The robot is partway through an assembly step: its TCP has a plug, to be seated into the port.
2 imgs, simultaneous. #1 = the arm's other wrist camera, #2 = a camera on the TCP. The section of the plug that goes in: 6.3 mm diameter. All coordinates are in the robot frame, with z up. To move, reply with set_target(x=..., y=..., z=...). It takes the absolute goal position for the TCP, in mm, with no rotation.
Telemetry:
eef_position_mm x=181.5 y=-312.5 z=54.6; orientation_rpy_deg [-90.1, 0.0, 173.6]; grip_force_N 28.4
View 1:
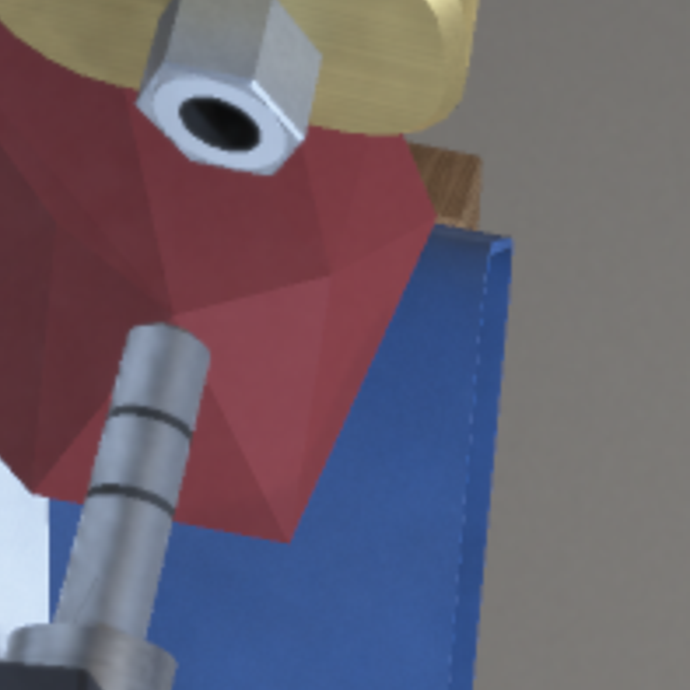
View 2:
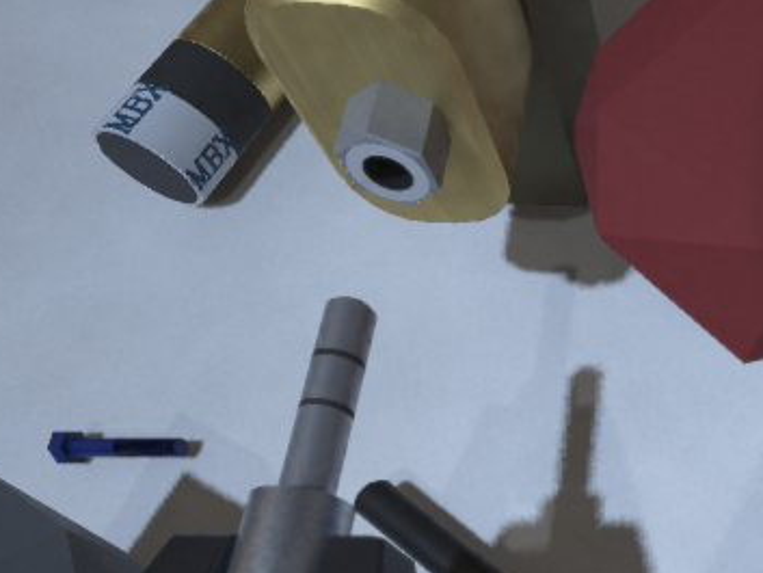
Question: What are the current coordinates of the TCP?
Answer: x=181.5 y=-312.5 z=54.6

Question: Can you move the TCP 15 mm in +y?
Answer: set_target(x=181.5, y=-297.5, z=54.6)
